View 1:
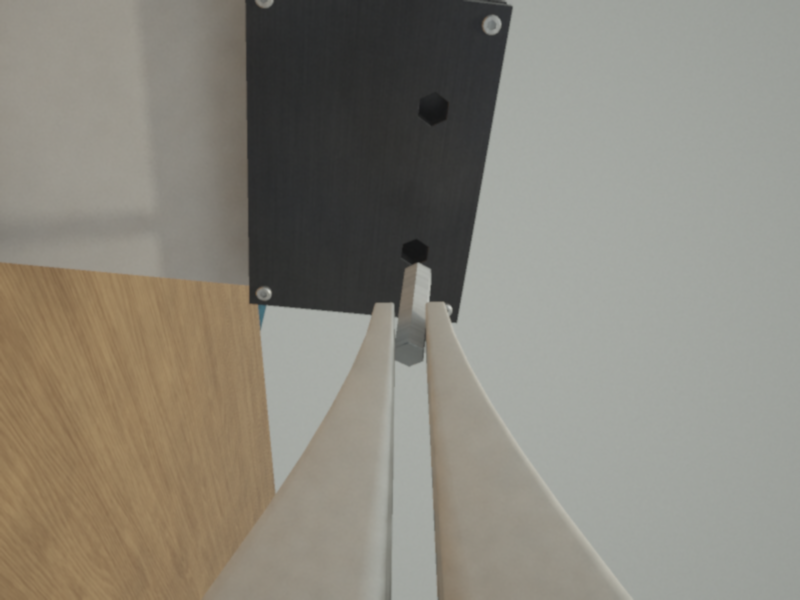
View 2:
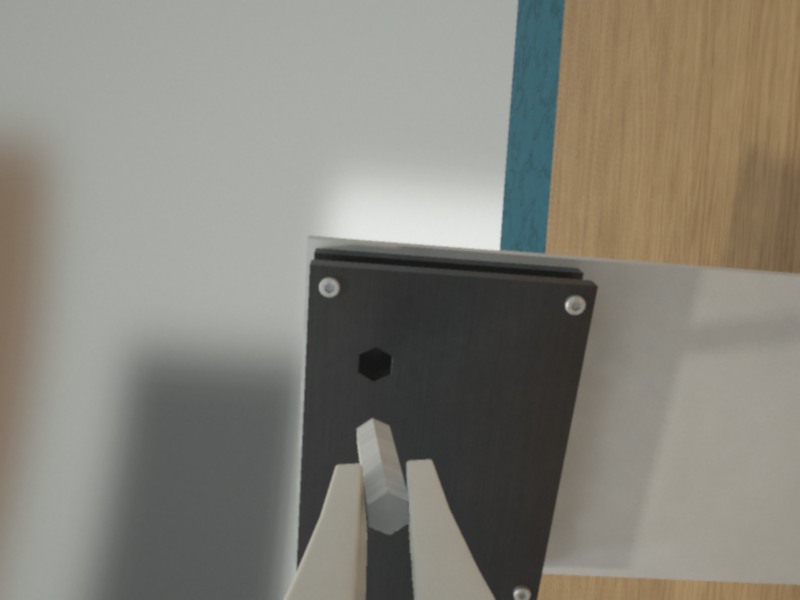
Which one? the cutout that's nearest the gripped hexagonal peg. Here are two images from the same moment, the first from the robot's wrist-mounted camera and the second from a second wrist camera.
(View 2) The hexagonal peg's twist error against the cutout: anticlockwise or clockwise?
The twist error is anticlockwise.
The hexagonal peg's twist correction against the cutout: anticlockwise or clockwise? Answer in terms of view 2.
The twist correction is clockwise.
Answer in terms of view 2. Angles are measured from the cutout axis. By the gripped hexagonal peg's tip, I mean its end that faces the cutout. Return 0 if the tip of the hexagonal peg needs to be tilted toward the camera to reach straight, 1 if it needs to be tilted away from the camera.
0
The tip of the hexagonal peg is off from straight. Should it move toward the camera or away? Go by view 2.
toward
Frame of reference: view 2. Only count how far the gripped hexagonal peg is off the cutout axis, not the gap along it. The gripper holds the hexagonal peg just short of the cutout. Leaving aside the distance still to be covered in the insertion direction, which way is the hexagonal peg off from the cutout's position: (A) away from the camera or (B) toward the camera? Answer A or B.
A
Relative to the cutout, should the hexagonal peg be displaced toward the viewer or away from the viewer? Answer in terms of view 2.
Toward the viewer
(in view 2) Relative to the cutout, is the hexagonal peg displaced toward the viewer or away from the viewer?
Away from the viewer
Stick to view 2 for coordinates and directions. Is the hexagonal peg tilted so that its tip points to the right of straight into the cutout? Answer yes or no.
no
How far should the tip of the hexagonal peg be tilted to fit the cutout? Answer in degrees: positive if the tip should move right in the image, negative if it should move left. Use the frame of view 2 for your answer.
+4.5°
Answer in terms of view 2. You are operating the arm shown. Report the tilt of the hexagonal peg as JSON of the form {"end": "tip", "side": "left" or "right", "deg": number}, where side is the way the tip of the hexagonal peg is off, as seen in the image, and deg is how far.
{"end": "tip", "side": "left", "deg": 4.5}
